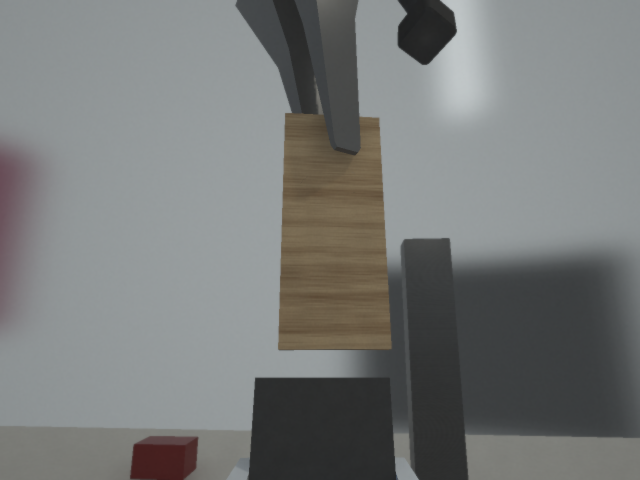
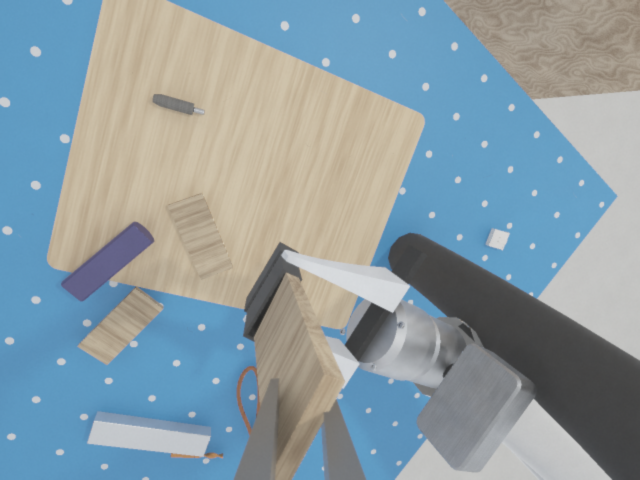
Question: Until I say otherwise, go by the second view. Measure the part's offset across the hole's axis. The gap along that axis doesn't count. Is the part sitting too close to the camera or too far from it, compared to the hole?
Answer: Too close
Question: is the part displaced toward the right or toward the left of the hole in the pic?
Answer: toward the right
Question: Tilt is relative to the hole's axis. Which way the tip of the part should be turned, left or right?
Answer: It should be turned to the right.
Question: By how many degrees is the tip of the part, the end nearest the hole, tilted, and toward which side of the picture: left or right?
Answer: 5° to the left
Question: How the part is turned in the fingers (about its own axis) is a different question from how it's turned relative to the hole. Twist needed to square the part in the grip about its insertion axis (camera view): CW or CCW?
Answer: CCW
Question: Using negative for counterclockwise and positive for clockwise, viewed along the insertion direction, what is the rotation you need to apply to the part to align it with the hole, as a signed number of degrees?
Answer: +5°
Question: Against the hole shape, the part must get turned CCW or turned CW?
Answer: CW
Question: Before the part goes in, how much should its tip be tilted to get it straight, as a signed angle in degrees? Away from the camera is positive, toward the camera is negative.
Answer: +3°
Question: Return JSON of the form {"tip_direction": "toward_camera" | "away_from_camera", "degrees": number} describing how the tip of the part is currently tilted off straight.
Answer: {"tip_direction": "toward_camera", "degrees": 3}
